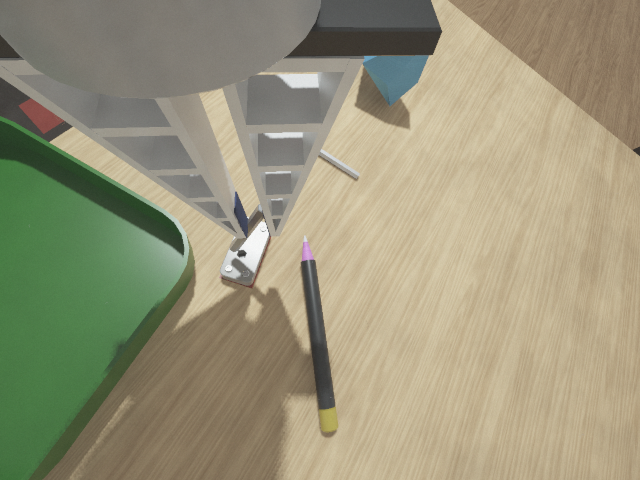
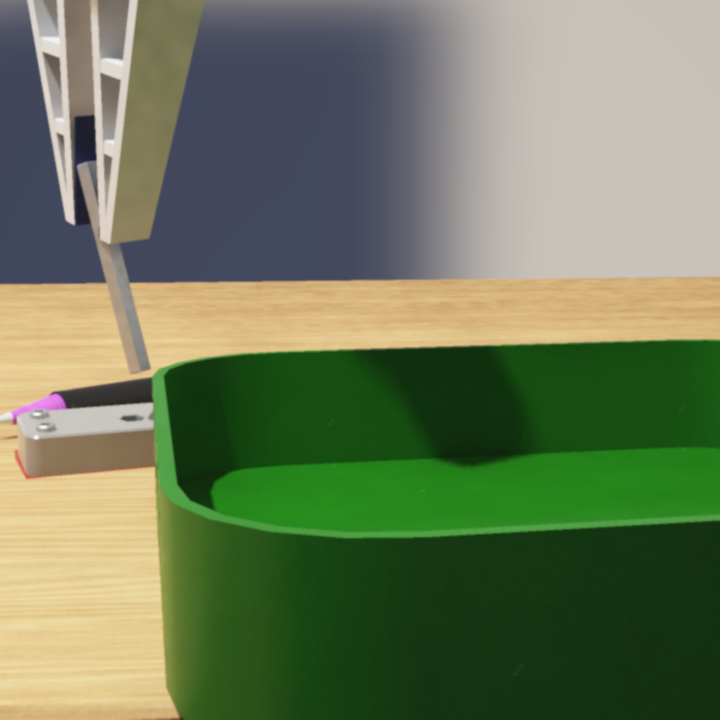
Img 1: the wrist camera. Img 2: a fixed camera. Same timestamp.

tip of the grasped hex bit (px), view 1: [233, 248]
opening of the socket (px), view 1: [241, 254]
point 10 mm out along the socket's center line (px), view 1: [240, 249]
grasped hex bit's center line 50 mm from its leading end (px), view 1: [260, 212]
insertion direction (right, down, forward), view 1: [-0.20, 0.34, 0.92]
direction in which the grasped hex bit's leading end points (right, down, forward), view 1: [-0.51, 0.39, 0.77]
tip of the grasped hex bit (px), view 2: [140, 372]
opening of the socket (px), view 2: [132, 417]
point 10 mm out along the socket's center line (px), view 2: [131, 381]
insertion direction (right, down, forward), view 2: [-0.03, 0.97, 0.24]
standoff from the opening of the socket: 13 mm
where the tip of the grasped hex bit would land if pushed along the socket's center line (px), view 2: [141, 421]
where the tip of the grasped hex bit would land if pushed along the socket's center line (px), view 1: [235, 254]
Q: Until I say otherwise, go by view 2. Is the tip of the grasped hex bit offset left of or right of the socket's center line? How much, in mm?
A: right, 2 mm
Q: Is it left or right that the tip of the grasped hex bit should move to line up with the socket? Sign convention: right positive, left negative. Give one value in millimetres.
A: -2
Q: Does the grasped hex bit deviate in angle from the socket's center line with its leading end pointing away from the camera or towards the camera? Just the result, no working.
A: towards
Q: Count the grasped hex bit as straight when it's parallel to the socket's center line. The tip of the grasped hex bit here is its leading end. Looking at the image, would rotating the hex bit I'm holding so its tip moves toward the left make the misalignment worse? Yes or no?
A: No
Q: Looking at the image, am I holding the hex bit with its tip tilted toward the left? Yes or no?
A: No
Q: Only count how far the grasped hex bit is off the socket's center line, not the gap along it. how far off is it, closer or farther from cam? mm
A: closer, 3 mm
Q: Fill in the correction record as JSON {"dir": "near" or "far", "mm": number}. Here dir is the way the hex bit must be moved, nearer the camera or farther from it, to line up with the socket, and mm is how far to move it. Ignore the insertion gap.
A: {"dir": "far", "mm": 3}
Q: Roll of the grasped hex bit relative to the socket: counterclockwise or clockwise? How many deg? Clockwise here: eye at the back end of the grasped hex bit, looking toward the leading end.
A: counterclockwise, 19°
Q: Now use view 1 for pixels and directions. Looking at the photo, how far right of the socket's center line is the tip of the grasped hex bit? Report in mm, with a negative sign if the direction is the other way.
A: -4
